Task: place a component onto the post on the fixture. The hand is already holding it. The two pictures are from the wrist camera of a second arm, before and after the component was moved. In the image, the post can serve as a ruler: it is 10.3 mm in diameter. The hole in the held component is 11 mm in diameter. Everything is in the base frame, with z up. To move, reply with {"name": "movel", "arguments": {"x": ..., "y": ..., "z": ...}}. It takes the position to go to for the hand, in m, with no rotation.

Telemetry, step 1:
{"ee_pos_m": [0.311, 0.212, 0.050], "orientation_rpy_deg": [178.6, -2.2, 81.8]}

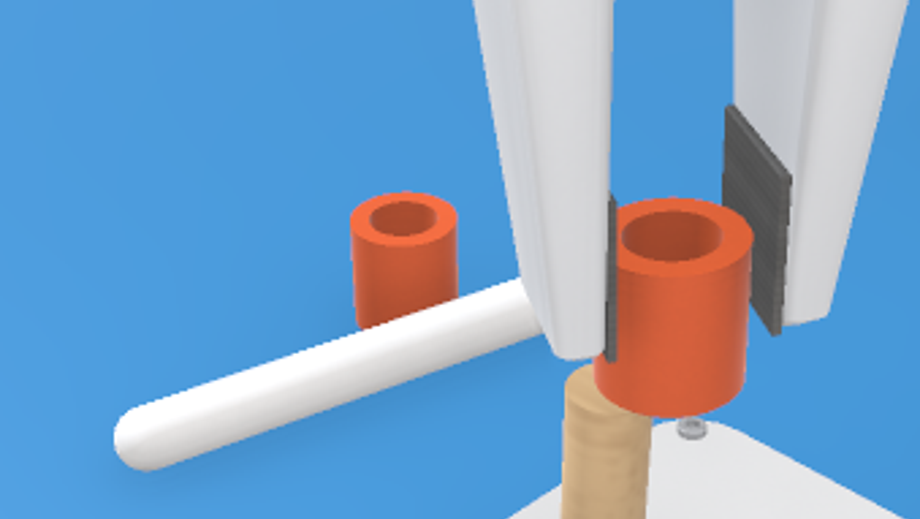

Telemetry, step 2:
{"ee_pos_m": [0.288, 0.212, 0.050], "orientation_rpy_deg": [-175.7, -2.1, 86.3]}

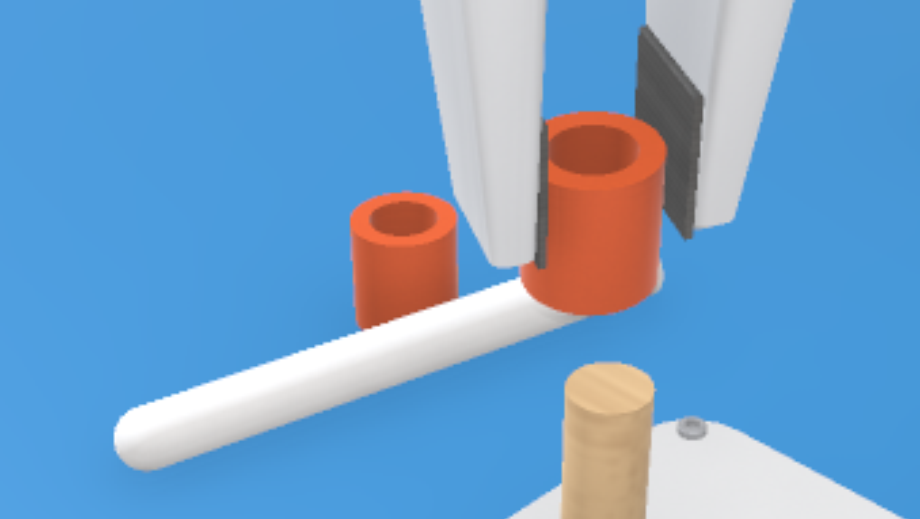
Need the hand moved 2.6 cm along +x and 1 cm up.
{"name": "movel", "arguments": {"x": 0.314, "y": 0.212, "z": 0.060}}
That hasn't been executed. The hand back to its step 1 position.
{"name": "movel", "arguments": {"x": 0.311, "y": 0.212, "z": 0.050}}
